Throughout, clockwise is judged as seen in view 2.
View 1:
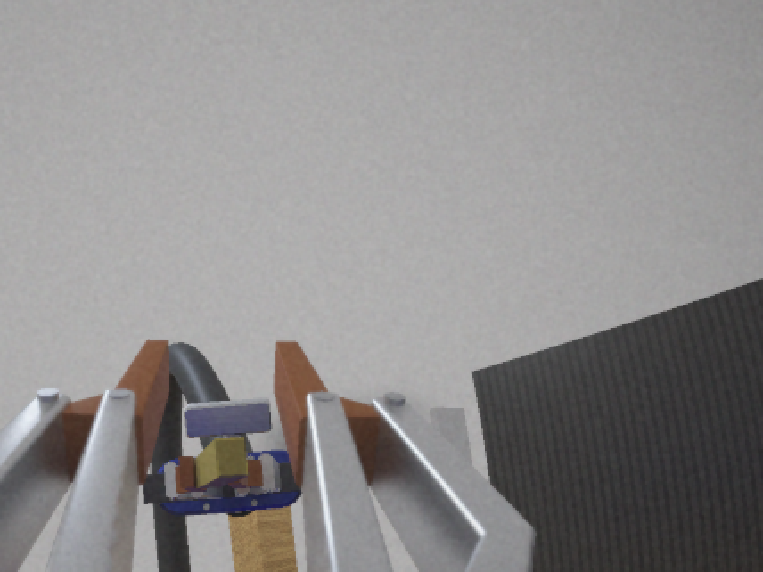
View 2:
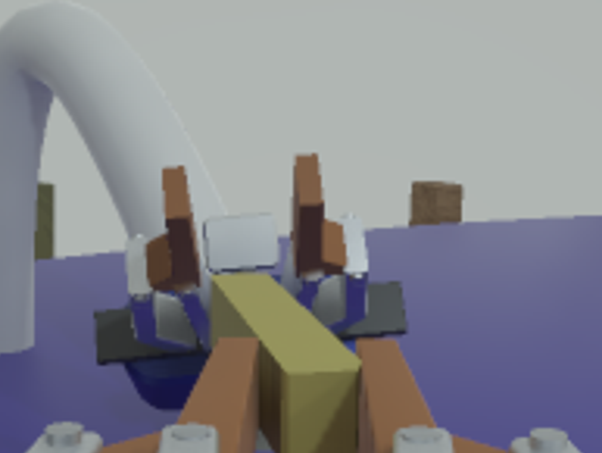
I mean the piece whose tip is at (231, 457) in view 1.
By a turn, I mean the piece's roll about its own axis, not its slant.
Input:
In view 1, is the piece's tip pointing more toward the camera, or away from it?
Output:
Toward
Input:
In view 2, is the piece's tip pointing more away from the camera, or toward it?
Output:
Away
